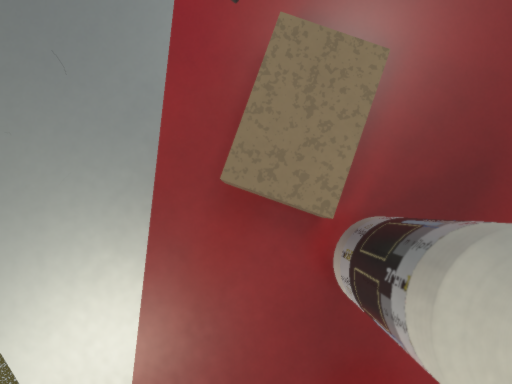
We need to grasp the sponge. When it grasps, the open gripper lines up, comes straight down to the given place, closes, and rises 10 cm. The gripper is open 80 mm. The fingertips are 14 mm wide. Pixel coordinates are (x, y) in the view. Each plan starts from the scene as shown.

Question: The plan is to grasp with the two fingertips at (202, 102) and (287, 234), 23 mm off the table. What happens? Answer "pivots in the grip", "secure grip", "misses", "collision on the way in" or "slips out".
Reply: slips out

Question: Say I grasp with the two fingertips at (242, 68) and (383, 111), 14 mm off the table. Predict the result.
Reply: It's held firmly, and lifts cleanly.

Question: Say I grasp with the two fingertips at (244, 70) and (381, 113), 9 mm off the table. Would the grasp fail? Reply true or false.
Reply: false

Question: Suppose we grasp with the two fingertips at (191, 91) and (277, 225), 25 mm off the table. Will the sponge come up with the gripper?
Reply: No

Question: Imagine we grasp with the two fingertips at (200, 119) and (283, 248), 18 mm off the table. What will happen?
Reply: It slips out as the fingers close.

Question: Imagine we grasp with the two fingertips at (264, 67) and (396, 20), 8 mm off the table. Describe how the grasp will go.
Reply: A finger hits the sponge on the way in.

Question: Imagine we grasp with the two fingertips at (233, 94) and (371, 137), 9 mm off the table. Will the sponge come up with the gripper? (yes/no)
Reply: yes

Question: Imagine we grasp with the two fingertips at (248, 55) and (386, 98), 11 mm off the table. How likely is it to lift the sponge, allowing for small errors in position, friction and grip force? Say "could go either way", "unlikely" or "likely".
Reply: likely

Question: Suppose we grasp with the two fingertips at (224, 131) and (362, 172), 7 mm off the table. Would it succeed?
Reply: Yes
